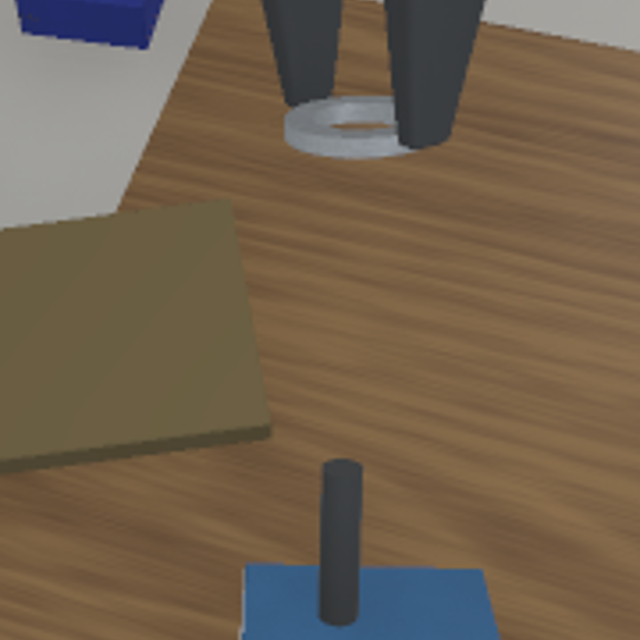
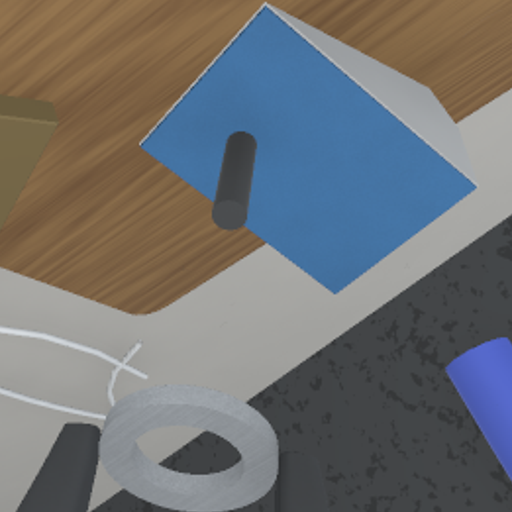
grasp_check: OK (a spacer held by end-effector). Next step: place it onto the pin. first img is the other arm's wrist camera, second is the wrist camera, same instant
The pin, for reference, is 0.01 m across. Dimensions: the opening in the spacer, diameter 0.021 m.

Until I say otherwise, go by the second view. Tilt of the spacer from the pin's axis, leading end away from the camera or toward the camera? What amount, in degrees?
3.1° toward
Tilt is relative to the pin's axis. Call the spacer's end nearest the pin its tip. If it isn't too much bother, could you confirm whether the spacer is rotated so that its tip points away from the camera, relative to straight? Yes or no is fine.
No
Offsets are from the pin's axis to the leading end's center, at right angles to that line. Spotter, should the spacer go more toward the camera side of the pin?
No
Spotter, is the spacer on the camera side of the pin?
Yes
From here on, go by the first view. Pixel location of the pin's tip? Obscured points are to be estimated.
(342, 467)
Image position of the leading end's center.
(360, 135)
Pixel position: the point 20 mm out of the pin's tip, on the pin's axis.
(344, 391)
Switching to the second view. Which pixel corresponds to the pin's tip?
(229, 215)
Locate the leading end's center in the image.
(189, 441)
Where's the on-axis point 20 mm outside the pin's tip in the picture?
(221, 258)
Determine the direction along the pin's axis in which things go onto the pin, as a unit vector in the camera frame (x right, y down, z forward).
[0.17, -0.55, 0.82]
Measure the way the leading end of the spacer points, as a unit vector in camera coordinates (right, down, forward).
[0.14, -0.60, 0.79]
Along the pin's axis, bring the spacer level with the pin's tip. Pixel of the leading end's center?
(229, 208)
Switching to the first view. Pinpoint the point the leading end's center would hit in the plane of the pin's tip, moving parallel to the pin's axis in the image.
(350, 465)
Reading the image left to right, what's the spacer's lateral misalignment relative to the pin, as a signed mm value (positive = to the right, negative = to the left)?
+1.8 mm
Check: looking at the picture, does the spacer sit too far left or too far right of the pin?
Too far right
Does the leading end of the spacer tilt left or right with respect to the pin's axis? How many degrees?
1.4° right
